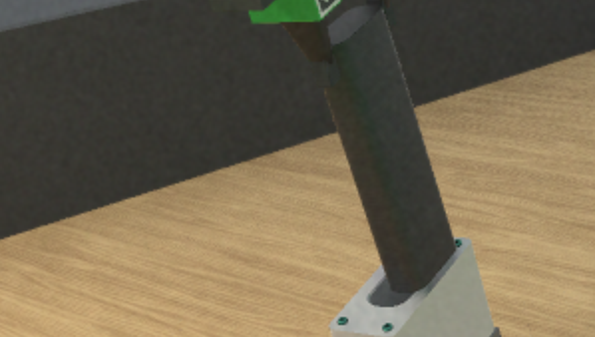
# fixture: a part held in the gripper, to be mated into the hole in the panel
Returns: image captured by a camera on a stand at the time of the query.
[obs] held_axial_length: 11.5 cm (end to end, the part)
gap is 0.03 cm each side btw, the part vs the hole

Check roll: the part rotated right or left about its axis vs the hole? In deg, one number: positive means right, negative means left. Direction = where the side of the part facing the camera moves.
2
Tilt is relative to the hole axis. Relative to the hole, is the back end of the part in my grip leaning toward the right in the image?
No
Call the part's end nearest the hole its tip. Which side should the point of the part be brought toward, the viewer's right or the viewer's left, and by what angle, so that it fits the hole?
The viewer's left, 2°
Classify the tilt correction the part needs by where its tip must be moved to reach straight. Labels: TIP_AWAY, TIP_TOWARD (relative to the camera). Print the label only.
TIP_AWAY
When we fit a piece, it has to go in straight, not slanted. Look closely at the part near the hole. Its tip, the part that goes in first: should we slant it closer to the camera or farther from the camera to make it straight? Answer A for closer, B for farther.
B
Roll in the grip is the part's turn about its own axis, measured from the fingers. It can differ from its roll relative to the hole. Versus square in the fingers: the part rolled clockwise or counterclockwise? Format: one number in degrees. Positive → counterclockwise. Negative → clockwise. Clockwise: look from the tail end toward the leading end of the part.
0
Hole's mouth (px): (404, 278)
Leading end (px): (423, 267)
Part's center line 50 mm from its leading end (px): (391, 167)
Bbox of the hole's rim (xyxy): [368, 251, 439, 306]
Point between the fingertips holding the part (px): (358, 53)
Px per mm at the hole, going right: 2.3
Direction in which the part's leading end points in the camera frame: [0.30, 0.87, 0.40]
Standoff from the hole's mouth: 2.3 mm
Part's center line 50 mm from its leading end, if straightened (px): (395, 169)
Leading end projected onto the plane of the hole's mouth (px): (425, 272)
